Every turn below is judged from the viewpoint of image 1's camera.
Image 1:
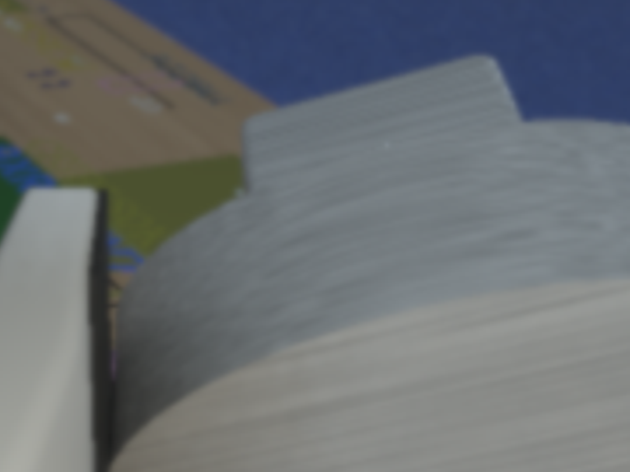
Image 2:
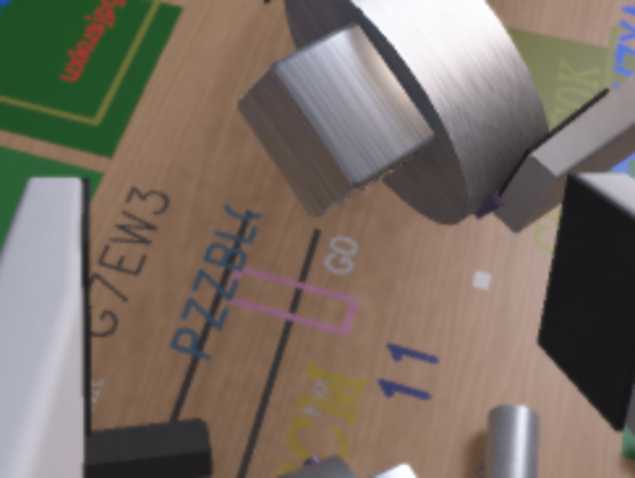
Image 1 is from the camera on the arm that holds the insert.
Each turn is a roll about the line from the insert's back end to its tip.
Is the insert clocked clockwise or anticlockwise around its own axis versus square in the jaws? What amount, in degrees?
anticlockwise, 17°
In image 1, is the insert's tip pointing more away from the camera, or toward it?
away
